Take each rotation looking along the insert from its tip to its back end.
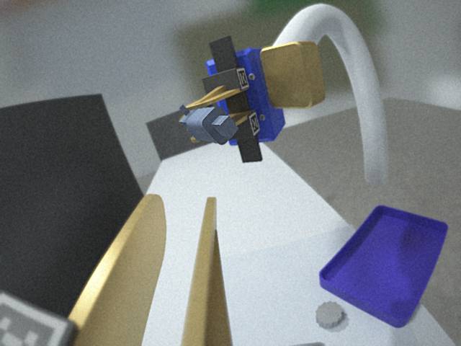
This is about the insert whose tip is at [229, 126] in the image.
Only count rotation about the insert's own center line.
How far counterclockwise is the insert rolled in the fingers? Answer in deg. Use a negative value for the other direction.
26
